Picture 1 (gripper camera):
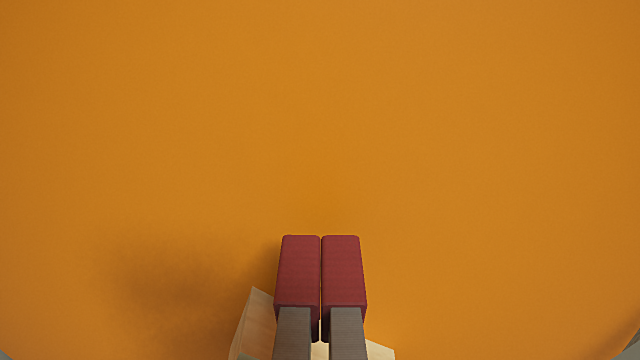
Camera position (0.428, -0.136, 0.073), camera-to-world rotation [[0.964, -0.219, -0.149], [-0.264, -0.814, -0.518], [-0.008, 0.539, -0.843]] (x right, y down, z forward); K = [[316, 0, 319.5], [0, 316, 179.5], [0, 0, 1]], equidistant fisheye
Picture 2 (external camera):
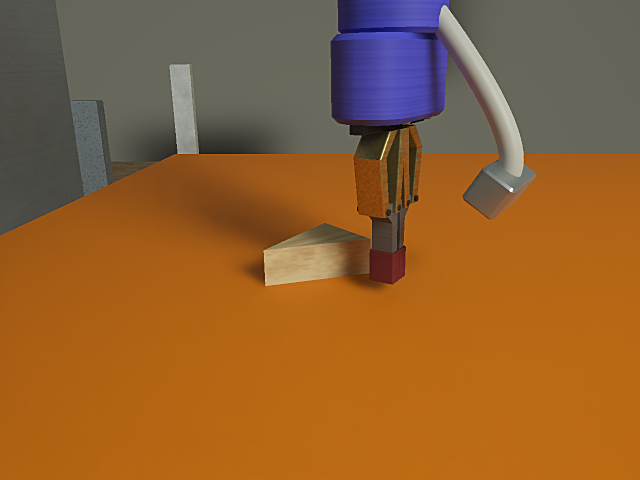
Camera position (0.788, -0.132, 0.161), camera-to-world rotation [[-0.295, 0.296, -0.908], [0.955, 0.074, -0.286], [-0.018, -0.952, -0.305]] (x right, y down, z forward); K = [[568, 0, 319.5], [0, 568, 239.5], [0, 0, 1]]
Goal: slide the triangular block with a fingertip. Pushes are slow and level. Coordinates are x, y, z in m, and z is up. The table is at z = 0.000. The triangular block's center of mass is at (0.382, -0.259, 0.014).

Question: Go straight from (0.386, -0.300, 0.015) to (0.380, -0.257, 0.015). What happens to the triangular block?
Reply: It slides along with almost no turn.
